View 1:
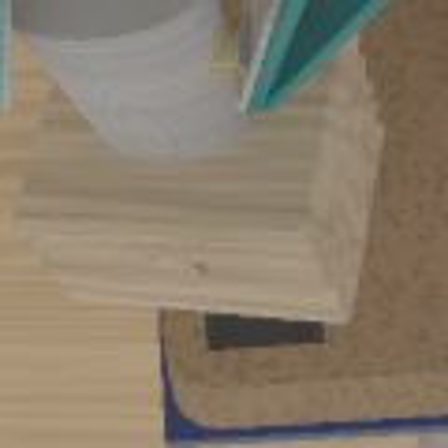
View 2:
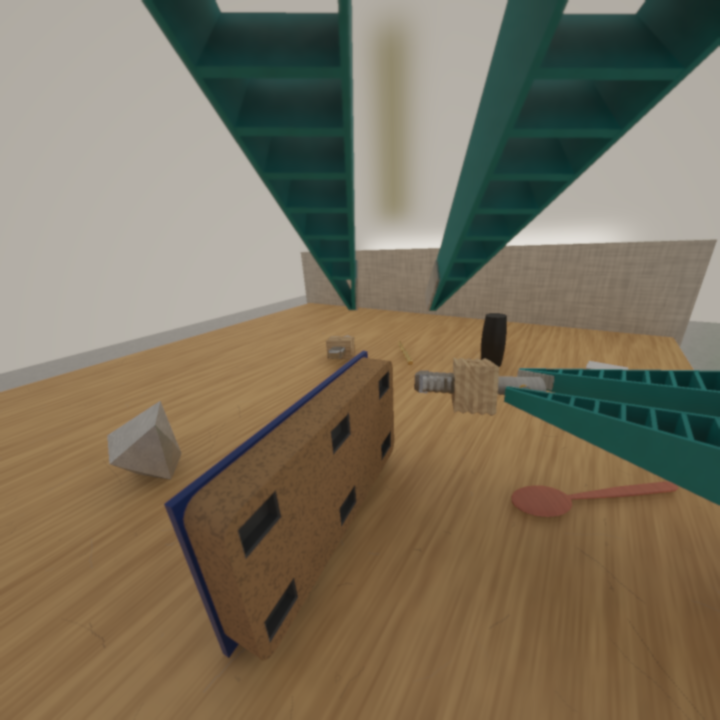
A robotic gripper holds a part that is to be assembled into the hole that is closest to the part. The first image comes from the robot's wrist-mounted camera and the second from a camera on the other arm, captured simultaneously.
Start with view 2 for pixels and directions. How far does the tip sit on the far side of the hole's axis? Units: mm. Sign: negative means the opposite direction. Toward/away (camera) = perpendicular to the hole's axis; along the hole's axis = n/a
-3.0

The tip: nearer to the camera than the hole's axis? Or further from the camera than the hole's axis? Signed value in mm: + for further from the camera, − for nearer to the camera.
-3.0

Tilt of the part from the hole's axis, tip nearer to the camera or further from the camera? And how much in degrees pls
11 deg nearer

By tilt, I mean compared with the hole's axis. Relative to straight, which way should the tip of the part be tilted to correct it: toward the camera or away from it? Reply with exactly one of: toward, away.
away

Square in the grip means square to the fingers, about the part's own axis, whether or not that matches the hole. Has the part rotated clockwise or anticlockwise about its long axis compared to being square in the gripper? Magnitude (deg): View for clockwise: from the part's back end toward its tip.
16 deg clockwise

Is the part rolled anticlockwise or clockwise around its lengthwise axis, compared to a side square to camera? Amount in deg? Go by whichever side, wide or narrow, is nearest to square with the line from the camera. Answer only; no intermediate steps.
10 deg anticlockwise

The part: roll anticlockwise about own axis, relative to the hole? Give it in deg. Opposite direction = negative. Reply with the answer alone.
-16

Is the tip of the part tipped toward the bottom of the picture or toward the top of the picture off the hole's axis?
down

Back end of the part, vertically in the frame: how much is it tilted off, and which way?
6°, up
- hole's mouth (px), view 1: (261, 308)
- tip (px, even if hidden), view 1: (262, 286)
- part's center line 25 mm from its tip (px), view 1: (225, 217)
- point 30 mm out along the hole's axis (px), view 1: (260, 232)
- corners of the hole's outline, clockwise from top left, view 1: (207, 280), (311, 271), (319, 338), (212, 345)
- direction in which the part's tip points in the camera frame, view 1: [0.41, 0.40, 0.82]
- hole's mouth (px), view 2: (384, 384)
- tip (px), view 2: (415, 380)
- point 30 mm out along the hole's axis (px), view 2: (423, 391)
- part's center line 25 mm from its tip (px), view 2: (451, 382)
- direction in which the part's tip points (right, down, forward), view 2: [-0.97, -0.04, 0.24]
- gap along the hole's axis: 23.9 mm
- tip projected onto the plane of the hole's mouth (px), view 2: (384, 376)
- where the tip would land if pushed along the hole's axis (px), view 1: (263, 342)
